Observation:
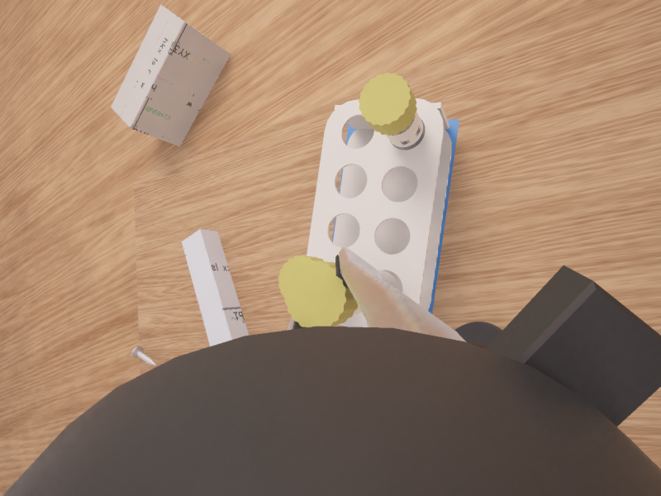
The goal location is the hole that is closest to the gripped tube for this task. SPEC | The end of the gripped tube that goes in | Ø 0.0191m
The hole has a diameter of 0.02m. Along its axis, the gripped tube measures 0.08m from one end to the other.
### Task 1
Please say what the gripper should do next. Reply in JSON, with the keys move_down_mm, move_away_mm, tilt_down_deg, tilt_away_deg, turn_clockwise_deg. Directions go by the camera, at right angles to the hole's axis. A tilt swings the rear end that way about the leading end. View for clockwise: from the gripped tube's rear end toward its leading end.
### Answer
{"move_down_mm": 0.0, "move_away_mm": -0.1, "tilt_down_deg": 0, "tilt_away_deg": 0, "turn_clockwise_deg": 0}
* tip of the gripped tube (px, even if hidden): [380, 288]
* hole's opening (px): [384, 288]
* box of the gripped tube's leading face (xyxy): [365, 272, 396, 305]
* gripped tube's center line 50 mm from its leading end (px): [345, 292]
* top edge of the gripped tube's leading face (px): [379, 272]
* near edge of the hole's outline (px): [402, 286]
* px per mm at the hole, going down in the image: 1.9
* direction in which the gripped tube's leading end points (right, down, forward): [0.40, 0.06, 0.91]
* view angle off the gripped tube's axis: 16.8°
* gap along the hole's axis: 6.8 mm
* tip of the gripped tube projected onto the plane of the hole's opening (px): [384, 288]
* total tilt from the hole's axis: 0.2°
